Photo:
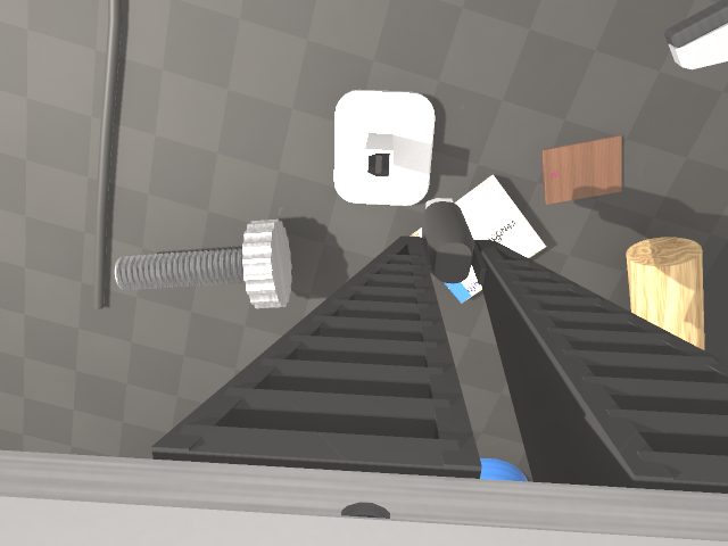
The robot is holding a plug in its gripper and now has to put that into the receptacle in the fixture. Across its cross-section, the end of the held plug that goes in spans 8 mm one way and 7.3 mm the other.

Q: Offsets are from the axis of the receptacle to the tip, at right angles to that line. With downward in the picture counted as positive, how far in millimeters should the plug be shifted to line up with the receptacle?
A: -4.9 mm
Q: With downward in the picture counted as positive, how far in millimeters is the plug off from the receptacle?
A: +4.9 mm
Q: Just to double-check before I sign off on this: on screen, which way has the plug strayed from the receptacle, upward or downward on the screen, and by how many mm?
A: Downward, 4.9 mm
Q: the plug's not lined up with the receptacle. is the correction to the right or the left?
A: to the left
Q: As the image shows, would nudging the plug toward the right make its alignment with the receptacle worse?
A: Yes
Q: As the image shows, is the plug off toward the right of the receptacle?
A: Yes
